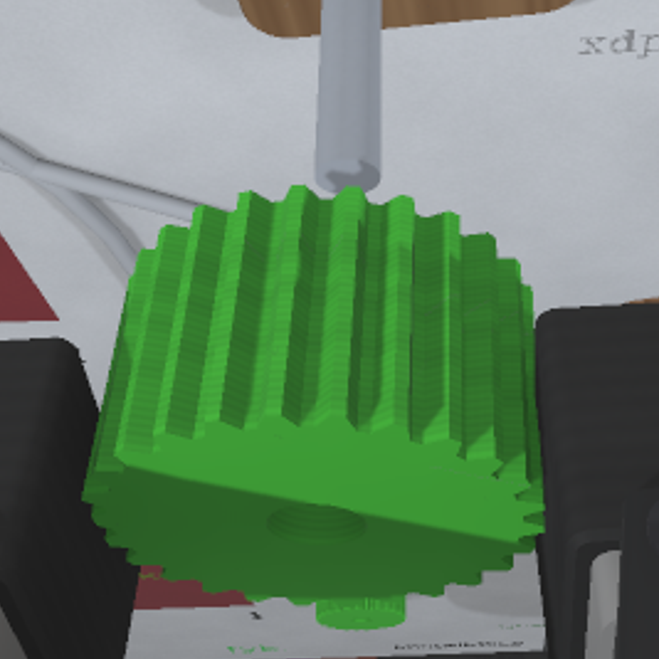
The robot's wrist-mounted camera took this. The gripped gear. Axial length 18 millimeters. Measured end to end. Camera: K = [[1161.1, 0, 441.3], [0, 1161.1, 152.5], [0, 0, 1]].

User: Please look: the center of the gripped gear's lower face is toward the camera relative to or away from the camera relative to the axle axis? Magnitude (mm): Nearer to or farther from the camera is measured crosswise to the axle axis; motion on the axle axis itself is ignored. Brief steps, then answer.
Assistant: Leading end at [333, 311], axle at [347, 177]
Gap along the axis ≈ 12.7 mm
Pushed straight on, it lands at [337, 181]
Its miss has a component of 3.7 px away from the camera
Scale that way ≈ 6.28 px/mm
Offset = 3.7 / 6.28 = 0.6 mm
Final answer: Away, 0.6 mm
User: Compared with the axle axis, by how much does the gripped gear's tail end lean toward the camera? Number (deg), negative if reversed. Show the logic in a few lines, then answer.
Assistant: If it were straight, the gripped gear would be seen about 63° from end-on
It's seen about 57° from end-on
Its tail end leans 63 - 57 = 6° toward the camera, so its leading end points away from the camera
Final answer: 6
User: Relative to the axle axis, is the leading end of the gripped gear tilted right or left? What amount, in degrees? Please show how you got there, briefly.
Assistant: Leading end at [333, 311]
10 mm back along its center line: [324, 422]
If it were straight, that would be at [329, 428]
The difference has a component of 5.0 px left
At about 13.16 px/mm, that's 5.0 / 13.16 = 0.4 mm
Its tail end leans asin(0.4 / 10) = 2° that way, so its leading end points right
Final answer: Right, 2°
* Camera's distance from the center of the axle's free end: 10.2 cm
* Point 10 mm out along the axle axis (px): [345, 278]
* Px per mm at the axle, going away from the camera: 6.3
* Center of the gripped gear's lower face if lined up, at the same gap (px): [344, 307]
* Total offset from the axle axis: 1.1 mm
